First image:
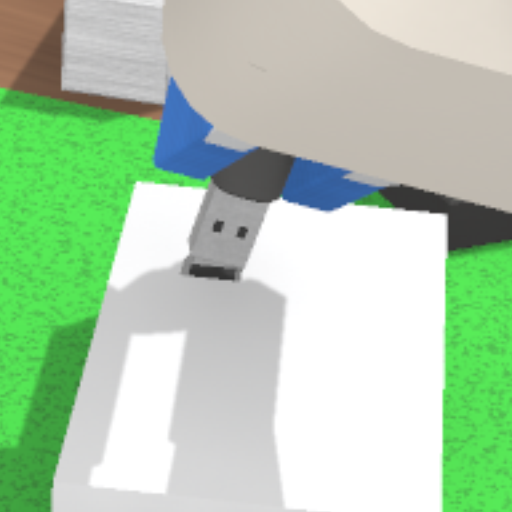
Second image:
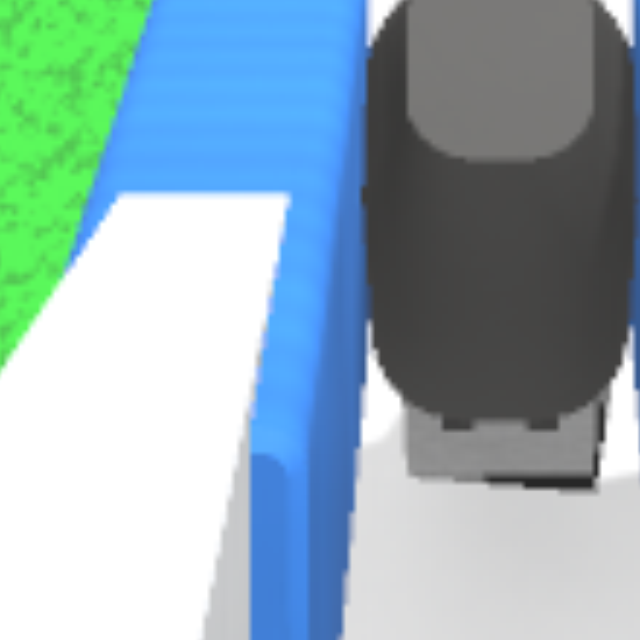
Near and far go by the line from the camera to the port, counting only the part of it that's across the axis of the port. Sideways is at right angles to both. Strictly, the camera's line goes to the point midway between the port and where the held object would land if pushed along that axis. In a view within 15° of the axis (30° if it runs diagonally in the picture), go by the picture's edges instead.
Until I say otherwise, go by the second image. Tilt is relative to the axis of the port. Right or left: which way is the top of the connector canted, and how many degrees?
Right, 12 degrees
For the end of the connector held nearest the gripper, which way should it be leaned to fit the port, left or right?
left
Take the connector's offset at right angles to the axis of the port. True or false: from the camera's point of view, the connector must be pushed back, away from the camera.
True
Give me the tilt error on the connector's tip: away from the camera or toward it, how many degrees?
Away from the camera, 8°
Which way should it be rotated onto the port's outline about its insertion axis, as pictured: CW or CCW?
CW
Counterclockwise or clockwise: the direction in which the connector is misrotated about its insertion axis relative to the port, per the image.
counterclockwise
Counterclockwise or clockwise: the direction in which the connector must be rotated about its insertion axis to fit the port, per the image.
clockwise
